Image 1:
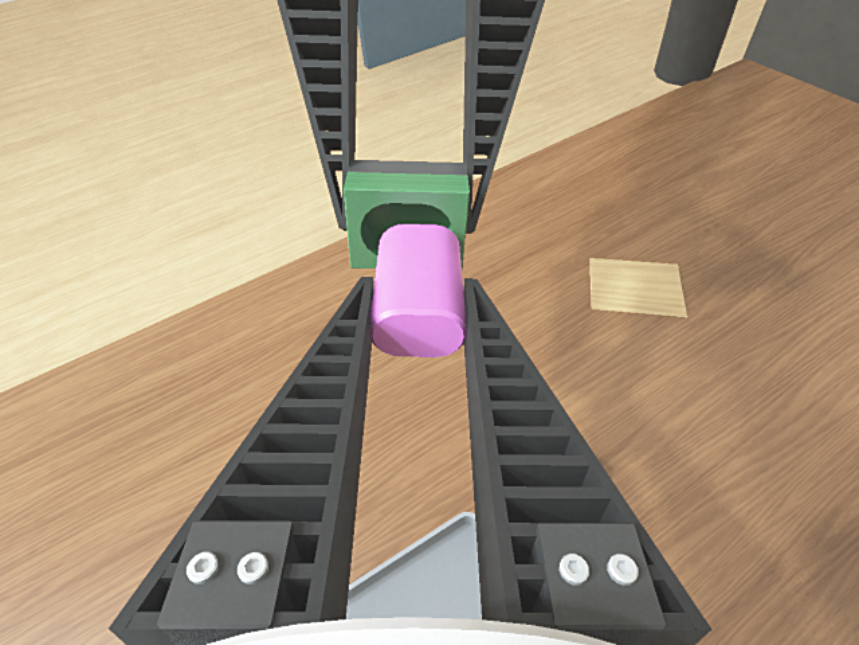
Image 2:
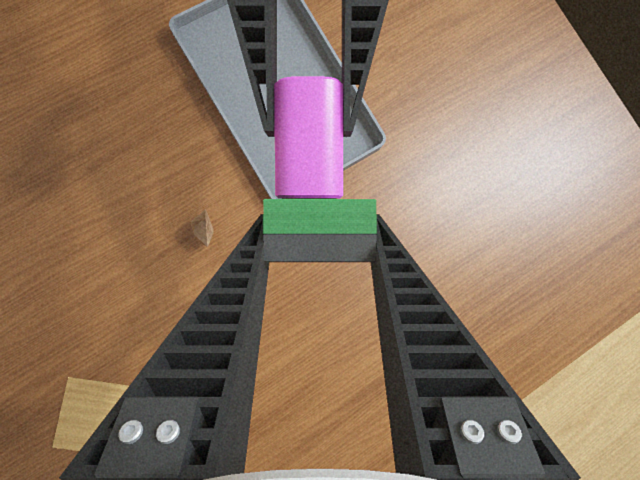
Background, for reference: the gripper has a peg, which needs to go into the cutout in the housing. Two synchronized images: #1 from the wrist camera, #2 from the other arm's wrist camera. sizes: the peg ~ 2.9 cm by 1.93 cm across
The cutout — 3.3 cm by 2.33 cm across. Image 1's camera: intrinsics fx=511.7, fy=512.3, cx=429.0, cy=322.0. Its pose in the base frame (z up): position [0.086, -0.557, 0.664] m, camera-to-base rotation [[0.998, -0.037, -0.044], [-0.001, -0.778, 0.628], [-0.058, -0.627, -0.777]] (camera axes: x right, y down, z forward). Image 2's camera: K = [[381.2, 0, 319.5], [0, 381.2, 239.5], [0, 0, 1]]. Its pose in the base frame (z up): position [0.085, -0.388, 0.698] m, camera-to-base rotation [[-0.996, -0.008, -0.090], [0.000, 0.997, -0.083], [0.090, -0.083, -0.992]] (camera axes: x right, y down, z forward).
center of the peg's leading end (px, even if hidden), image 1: (419, 246)
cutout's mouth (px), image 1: (406, 232)
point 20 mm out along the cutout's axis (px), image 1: (404, 265)
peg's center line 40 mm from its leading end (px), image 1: (418, 319)
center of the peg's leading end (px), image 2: (309, 198)
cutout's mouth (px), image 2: (319, 200)
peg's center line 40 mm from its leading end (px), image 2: (308, 102)
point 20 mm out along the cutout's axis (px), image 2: (319, 151)
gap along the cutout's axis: 0.8 mm
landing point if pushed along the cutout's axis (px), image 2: (309, 200)
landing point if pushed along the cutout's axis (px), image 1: (419, 245)
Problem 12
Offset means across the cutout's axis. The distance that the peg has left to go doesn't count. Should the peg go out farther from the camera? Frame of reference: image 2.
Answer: No
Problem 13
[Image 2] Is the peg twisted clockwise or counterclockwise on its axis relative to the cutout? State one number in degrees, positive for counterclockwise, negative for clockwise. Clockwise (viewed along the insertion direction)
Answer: 0
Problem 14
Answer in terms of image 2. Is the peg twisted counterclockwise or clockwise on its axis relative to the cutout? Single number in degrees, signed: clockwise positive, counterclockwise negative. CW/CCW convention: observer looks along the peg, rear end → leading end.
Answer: 0
